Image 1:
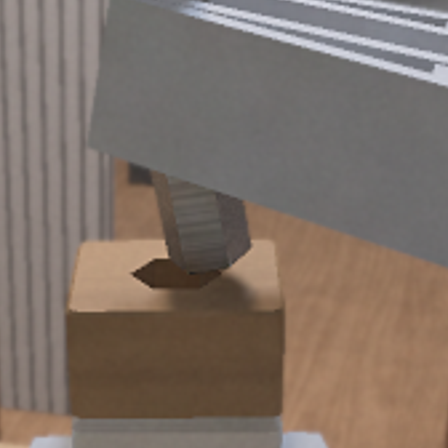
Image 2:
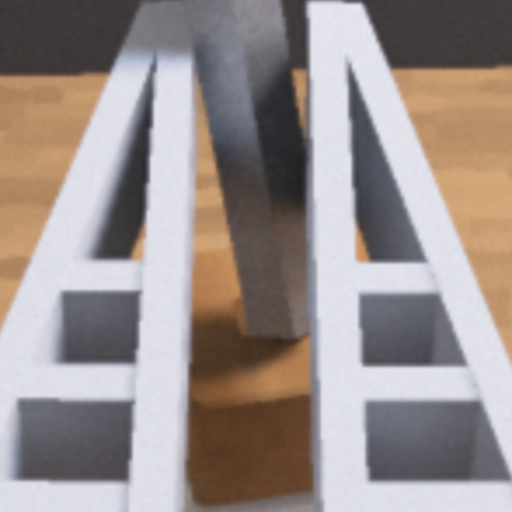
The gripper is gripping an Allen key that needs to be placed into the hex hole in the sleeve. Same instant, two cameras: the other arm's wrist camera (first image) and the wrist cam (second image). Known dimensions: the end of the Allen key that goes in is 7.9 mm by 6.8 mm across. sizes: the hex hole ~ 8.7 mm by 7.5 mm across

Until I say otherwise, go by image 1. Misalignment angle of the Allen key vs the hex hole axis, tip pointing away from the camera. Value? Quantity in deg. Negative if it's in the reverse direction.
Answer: 6
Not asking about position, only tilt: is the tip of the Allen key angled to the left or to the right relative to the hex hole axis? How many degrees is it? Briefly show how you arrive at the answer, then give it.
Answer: Tip at [211, 257]
10 mm back along its center line: [191, 157]
If it were straight, that would be at [211, 151]
The difference has a component of 19.8 px to the left
At about 11.2 px/mm, that's 19.8 / 11.2 = 1.8 mm
Its back end leans asin(1.8 / 10) = 10° that way, so its tip points to the right
Answer: Right, 10 deg
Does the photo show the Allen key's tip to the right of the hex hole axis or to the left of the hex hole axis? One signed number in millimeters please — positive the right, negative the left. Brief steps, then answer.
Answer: Tip at [211, 257], hex hole at [176, 273]
Gap along the axis ≈ 1.6 mm
Pushed straight in, it lands at [211, 273]
Its miss has a component of 34.6 px to the right
Scale that way ≈ 10.69 px/mm
Offset = 34.6 / 10.69 = 3.2 mm
Answer: 3.2
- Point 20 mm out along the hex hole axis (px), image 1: [174, 56]
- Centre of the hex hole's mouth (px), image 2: [282, 310]
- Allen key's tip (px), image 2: [290, 319]
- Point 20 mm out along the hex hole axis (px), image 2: [275, 100]
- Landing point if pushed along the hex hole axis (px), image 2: [291, 335]
